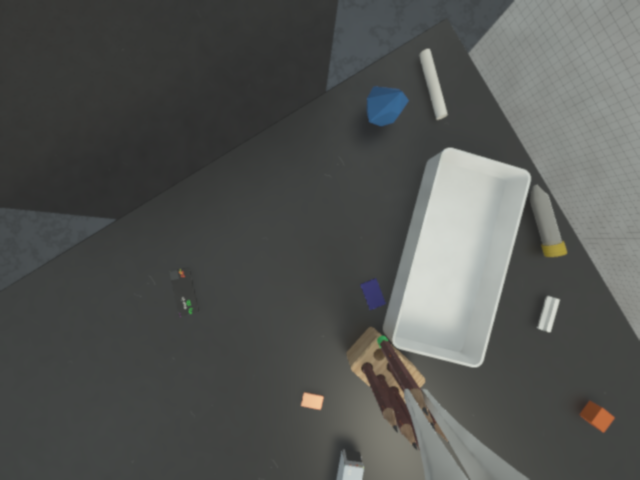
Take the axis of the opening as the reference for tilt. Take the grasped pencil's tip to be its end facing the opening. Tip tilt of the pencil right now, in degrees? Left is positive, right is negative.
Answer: -3°

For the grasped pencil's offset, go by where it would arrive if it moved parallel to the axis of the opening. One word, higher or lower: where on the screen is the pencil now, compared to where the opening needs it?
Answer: higher

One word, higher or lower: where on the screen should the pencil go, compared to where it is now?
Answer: lower

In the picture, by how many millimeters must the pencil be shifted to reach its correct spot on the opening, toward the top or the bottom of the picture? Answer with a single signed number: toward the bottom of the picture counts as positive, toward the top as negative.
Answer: +20.3 mm
